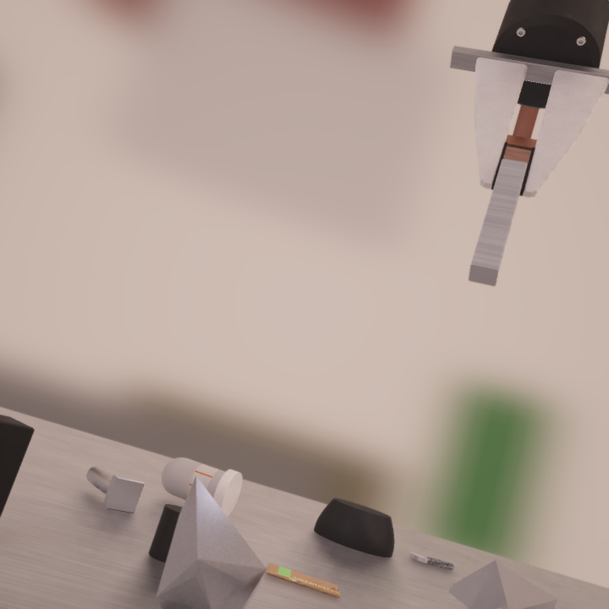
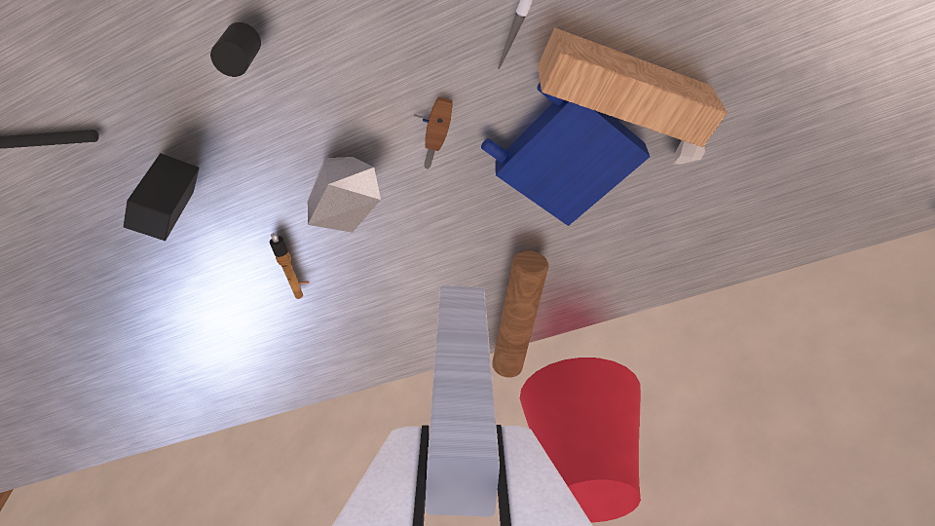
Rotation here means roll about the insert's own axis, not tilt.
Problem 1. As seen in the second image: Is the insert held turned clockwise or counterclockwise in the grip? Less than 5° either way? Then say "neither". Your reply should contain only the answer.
neither
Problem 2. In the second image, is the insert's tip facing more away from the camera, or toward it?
Away
